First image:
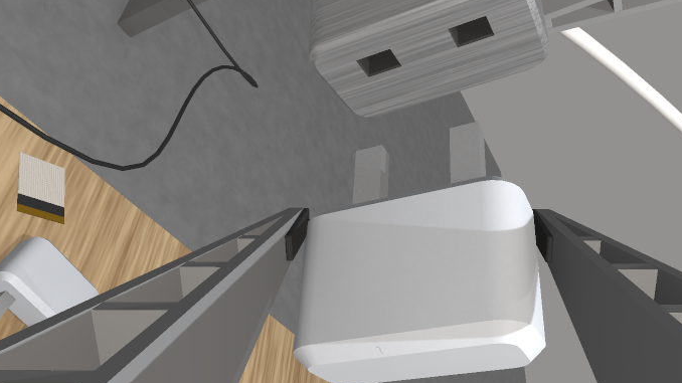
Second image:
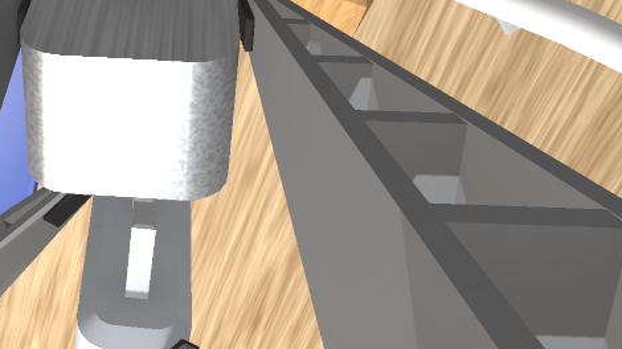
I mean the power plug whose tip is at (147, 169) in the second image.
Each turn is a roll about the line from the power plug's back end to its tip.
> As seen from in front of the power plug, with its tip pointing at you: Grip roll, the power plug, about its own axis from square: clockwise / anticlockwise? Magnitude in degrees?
22° clockwise
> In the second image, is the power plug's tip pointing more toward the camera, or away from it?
Toward
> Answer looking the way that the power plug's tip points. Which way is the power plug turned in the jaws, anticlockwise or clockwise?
Anticlockwise
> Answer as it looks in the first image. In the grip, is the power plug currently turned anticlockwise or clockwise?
Anticlockwise
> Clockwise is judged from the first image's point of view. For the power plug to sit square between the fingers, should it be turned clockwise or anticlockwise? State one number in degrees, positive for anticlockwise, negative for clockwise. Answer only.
-22
